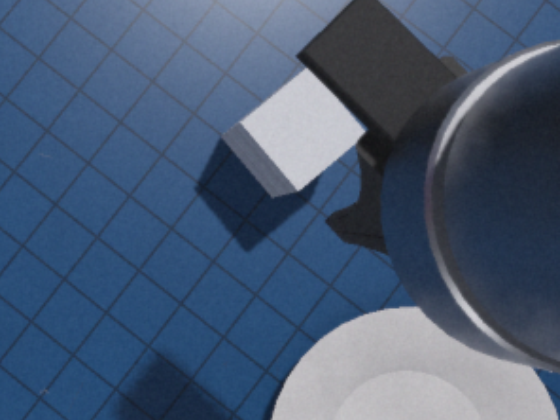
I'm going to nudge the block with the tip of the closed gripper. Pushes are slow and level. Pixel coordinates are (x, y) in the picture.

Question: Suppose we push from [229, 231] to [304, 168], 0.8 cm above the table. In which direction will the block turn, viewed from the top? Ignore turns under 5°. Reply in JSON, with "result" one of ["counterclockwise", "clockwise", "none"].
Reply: {"result": "counterclockwise"}
